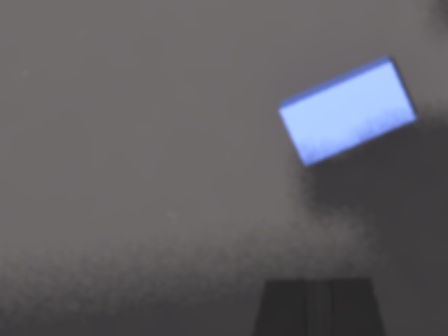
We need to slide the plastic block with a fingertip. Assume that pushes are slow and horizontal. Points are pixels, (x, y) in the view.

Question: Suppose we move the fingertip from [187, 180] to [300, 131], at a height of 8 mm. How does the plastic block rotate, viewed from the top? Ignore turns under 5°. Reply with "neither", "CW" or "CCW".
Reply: neither
